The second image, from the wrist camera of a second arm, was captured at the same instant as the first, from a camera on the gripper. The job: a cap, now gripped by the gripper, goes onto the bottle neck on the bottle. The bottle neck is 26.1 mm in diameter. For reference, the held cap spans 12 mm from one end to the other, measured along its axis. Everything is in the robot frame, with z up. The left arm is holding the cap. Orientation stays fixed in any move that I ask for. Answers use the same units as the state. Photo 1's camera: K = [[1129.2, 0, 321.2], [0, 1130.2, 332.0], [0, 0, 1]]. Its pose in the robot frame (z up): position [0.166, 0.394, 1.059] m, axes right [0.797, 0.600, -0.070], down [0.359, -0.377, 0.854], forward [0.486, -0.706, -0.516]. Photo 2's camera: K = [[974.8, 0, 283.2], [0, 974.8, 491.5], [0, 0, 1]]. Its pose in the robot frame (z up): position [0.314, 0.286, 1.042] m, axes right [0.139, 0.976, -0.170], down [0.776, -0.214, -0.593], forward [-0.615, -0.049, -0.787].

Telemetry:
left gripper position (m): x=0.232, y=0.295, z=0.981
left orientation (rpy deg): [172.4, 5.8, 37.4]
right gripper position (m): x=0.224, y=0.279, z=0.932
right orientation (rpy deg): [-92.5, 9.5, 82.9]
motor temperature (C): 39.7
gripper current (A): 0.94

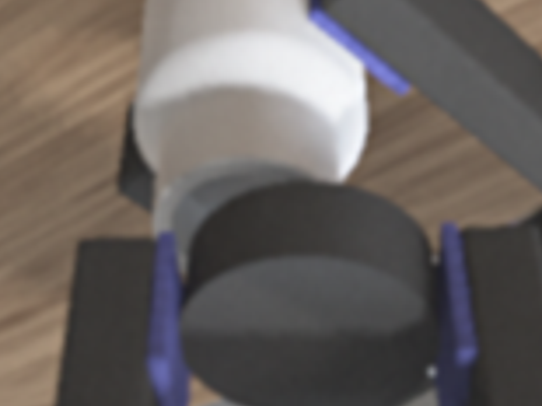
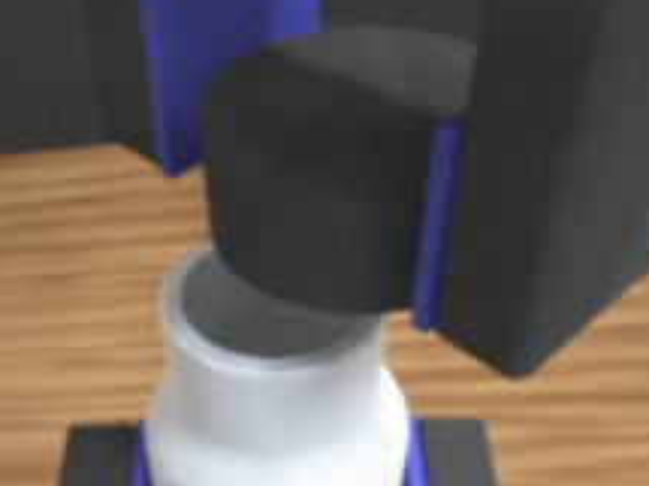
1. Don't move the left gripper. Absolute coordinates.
x=0.232, y=0.295, z=0.981

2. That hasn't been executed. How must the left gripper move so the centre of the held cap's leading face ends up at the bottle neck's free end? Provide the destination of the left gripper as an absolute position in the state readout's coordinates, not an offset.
x=0.228, y=0.284, z=0.971
